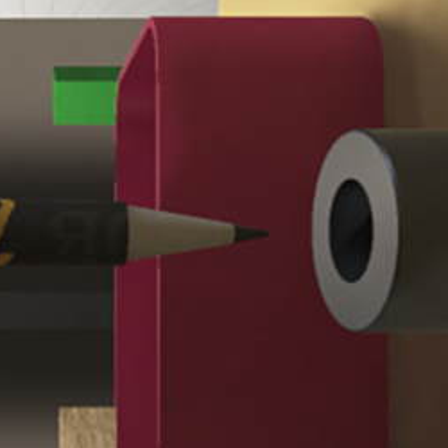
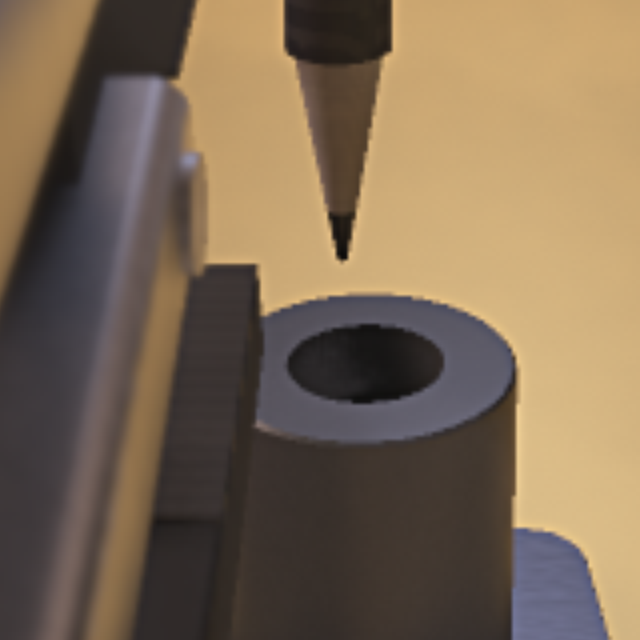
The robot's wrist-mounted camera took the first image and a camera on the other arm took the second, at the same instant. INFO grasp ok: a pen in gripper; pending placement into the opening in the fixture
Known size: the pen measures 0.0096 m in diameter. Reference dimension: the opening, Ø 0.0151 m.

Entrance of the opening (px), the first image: x=349, y=230
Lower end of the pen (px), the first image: x=267, y=234
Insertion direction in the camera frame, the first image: [1.00, 0.00, 0.00]
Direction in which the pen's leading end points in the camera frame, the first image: [1.00, 0.01, 0.00]
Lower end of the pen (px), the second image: x=342, y=259
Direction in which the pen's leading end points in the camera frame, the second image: [-0.01, 0.93, 0.36]
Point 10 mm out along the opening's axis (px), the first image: x=279, y=230
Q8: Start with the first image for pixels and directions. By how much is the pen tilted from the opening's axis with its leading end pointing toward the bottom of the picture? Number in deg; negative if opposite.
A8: 0
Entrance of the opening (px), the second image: x=365, y=362
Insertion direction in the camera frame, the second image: [-0.01, 0.93, 0.37]
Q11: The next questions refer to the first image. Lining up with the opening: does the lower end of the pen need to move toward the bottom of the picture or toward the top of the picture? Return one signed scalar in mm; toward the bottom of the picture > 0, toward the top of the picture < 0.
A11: 0
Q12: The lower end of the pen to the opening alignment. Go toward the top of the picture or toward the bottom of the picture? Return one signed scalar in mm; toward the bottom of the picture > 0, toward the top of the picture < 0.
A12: 0
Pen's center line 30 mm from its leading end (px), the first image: x=62, y=232
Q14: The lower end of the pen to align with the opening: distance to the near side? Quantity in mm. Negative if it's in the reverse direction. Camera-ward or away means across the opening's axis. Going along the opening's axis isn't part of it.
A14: +2
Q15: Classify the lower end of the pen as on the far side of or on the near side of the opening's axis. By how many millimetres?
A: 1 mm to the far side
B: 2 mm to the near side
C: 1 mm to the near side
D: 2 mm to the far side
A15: D
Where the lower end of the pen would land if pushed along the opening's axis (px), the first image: x=343, y=234
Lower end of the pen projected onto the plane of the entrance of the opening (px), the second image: x=344, y=364
